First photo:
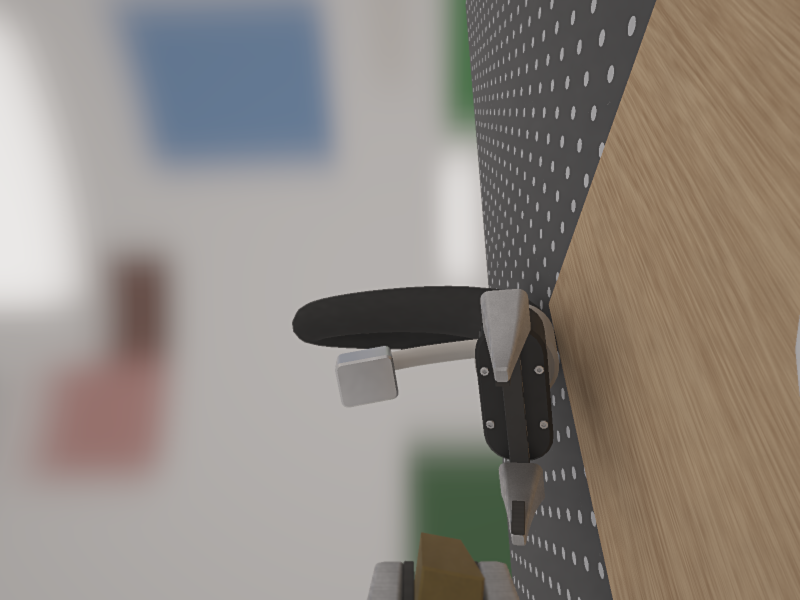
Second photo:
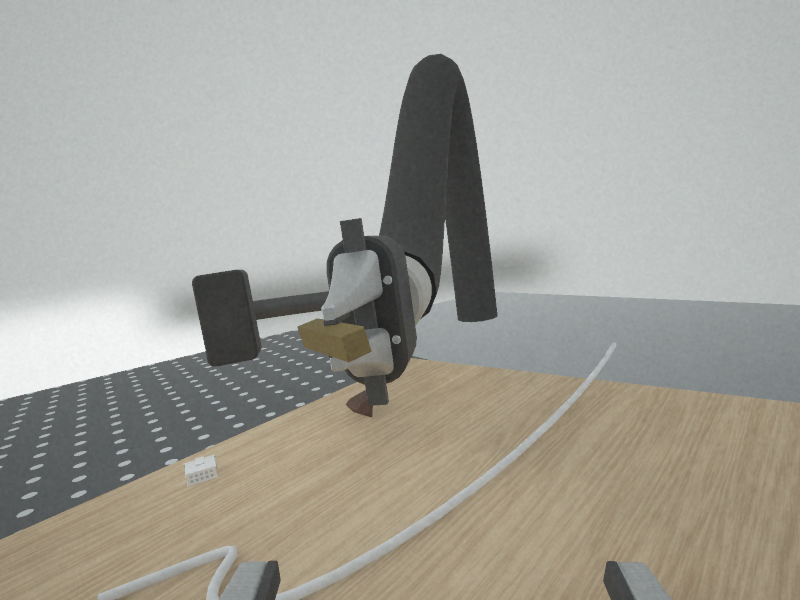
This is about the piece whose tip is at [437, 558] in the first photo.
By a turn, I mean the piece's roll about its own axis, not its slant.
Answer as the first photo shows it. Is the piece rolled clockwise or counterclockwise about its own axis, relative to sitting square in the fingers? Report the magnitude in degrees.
Clockwise, 10 degrees

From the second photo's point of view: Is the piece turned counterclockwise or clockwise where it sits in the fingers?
Counterclockwise

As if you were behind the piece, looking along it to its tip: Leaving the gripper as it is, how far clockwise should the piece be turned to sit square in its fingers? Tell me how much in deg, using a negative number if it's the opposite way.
-10

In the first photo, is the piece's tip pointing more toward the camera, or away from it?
Away

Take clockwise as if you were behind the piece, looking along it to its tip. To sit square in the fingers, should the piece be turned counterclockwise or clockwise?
Counterclockwise
